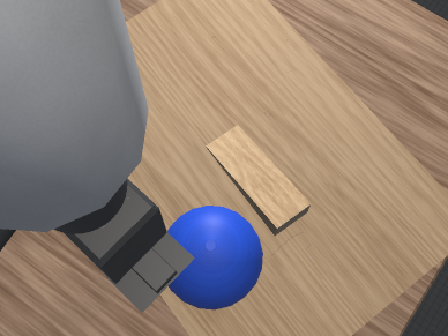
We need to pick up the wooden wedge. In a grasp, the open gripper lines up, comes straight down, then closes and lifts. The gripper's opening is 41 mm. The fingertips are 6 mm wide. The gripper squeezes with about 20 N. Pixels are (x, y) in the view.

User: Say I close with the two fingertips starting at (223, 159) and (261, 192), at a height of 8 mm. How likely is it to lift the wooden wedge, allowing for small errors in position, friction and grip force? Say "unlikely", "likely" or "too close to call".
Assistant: unlikely
